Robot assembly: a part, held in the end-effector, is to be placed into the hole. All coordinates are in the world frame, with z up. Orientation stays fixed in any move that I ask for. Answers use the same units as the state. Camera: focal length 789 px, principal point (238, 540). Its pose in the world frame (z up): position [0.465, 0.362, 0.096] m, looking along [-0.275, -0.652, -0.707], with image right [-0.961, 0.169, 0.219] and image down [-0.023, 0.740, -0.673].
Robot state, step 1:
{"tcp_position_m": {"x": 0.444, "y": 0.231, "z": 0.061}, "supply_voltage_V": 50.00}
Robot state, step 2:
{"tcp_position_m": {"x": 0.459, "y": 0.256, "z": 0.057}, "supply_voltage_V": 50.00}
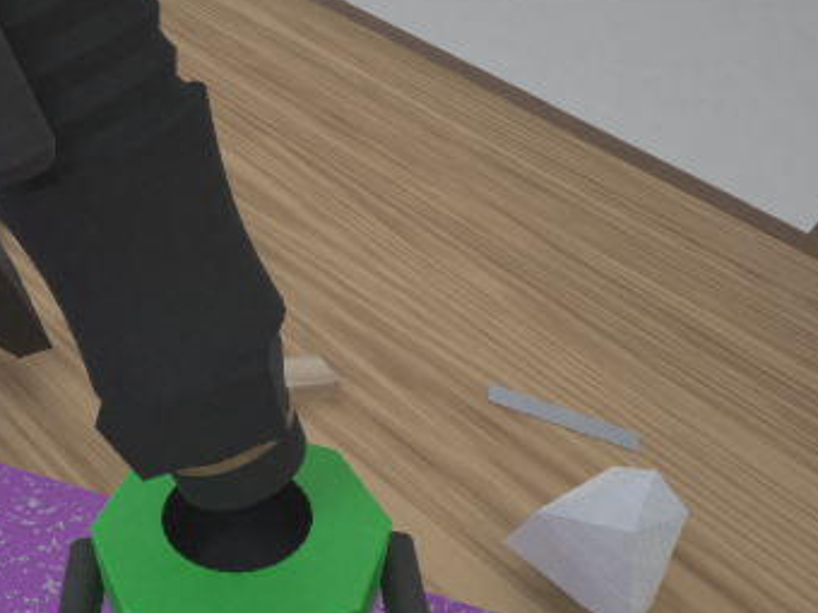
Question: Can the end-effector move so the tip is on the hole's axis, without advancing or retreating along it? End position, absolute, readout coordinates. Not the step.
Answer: {"x": 0.461, "y": 0.259, "z": 0.057}
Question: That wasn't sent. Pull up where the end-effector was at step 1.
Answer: {"x": 0.444, "y": 0.231, "z": 0.061}
